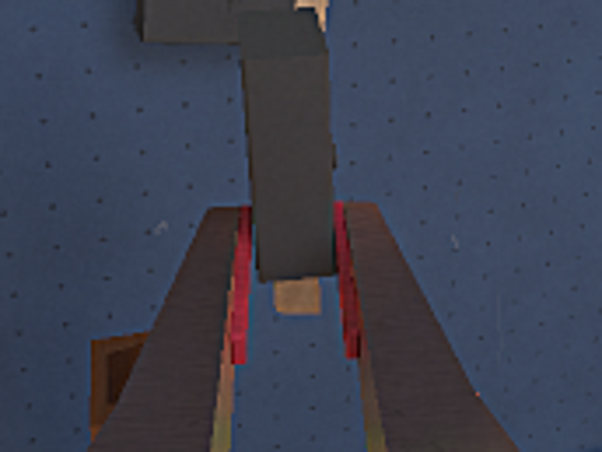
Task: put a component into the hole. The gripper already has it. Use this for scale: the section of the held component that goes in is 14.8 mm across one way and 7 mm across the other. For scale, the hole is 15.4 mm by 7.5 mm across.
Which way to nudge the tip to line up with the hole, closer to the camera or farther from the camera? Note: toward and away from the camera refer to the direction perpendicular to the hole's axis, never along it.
Closer

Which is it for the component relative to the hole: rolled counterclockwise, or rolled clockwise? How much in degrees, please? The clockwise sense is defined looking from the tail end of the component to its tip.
Clockwise, 6°

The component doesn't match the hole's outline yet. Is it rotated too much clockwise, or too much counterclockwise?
It's rotated too much clockwise.

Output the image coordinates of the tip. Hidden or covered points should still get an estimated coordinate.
(295, 289)

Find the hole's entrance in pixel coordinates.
(130, 374)

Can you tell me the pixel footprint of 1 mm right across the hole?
6.3

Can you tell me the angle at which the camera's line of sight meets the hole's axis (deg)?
50°

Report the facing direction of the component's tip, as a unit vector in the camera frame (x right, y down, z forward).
[0.02, 0.90, 0.43]
